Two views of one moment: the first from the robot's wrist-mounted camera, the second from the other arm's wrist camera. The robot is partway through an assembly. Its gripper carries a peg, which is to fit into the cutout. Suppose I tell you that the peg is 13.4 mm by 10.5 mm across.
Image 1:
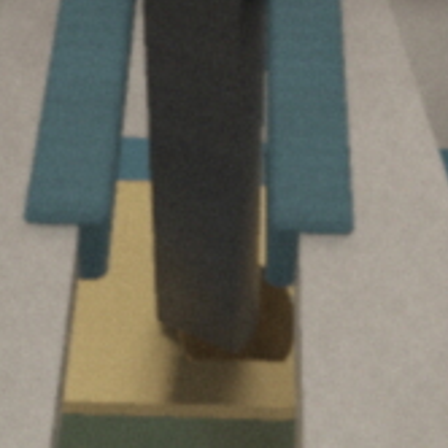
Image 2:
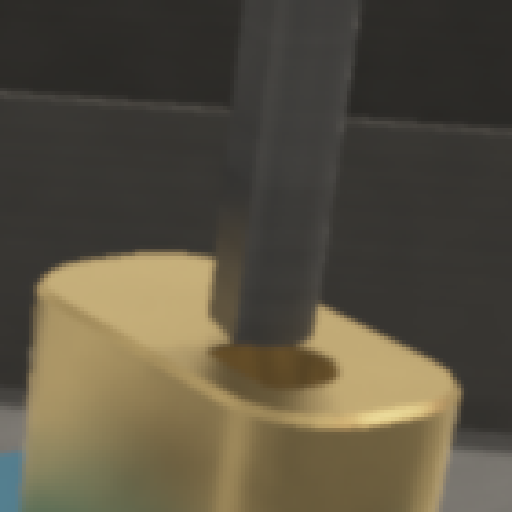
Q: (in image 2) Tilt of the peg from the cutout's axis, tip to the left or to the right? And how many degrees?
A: Right, 1 deg

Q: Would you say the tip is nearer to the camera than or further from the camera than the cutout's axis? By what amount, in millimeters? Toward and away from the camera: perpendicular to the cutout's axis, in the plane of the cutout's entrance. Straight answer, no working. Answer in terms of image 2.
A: Further, 3 mm

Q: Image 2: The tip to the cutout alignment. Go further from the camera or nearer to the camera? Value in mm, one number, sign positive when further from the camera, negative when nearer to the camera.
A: -3

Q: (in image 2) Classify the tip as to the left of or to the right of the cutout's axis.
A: Left

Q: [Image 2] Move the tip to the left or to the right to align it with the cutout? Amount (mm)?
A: Right, 2 mm

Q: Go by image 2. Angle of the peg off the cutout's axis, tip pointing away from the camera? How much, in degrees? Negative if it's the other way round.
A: -3

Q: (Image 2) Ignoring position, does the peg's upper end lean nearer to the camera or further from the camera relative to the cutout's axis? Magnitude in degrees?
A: Further, 3 deg

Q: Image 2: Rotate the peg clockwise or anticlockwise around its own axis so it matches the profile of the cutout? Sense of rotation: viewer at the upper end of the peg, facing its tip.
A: Anticlockwise
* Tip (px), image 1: (207, 307)
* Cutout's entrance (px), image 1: (238, 320)
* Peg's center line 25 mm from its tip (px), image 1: (206, 187)
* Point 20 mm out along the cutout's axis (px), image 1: (246, 231)
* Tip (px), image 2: (253, 329)
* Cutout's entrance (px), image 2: (271, 364)
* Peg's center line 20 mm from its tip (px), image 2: (276, 145)
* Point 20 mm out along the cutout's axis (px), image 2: (297, 182)
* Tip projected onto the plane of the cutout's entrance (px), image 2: (250, 352)
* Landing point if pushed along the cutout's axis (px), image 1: (206, 318)

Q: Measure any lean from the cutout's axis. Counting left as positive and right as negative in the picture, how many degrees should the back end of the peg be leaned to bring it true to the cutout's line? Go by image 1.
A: -3°

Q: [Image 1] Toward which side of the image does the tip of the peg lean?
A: Right
